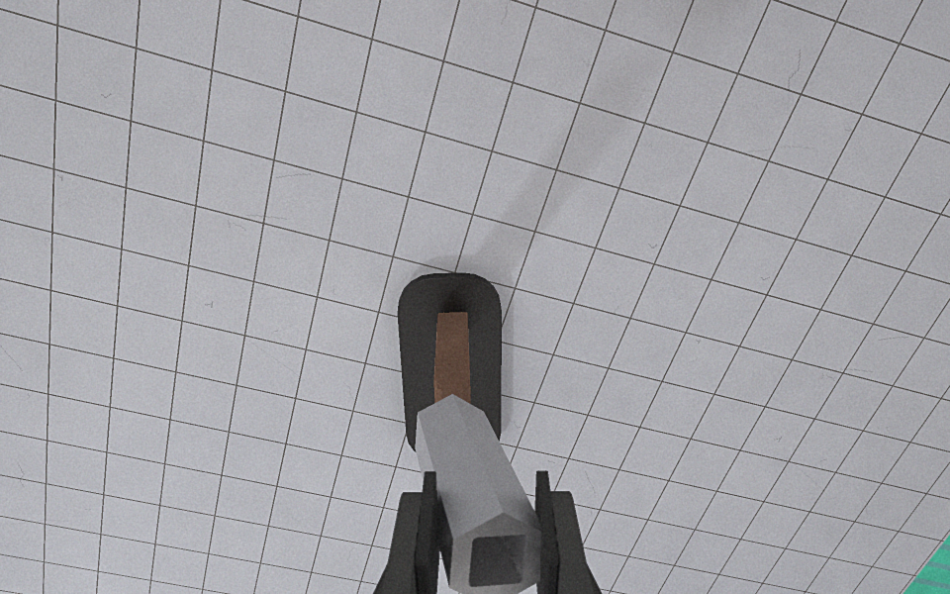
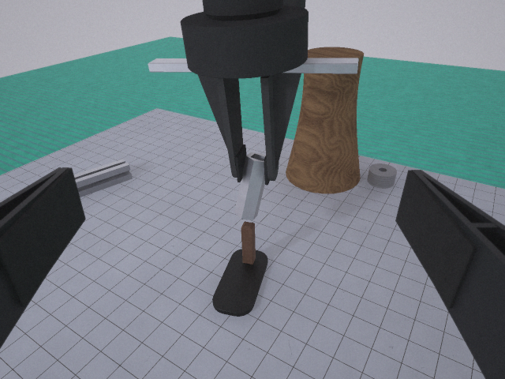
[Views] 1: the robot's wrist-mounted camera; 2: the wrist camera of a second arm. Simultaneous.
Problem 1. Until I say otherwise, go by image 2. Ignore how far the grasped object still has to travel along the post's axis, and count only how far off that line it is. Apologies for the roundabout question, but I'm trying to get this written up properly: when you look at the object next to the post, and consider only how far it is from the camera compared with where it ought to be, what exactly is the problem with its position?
It's too close to the camera
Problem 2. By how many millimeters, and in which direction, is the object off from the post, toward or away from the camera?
1.6 mm toward the camera
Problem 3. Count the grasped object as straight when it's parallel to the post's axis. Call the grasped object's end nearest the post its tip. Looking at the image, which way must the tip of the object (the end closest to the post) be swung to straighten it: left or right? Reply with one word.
right
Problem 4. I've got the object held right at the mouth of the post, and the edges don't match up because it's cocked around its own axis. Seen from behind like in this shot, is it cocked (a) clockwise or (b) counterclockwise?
a
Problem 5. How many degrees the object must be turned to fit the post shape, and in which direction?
7° counterclockwise
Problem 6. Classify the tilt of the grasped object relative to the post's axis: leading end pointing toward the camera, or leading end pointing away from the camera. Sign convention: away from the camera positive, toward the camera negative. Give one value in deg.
-6
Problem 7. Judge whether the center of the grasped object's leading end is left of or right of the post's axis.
left
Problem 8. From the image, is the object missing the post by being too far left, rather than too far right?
Yes
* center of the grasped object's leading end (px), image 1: (449, 429)
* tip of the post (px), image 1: (452, 397)
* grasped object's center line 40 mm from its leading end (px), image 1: (485, 526)
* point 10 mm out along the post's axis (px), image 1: (452, 420)
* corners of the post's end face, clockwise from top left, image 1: (436, 385), (466, 384), (467, 409), (438, 410)
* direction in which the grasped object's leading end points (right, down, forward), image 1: [-0.21, -0.25, 0.94]
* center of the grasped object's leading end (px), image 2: (245, 214)
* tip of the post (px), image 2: (247, 224)
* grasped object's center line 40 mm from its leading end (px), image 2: (255, 169)
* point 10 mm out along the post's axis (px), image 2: (247, 214)
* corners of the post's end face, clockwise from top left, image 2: (244, 220), (253, 221), (251, 227), (241, 226)
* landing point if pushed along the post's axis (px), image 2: (246, 225)
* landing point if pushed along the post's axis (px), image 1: (449, 403)
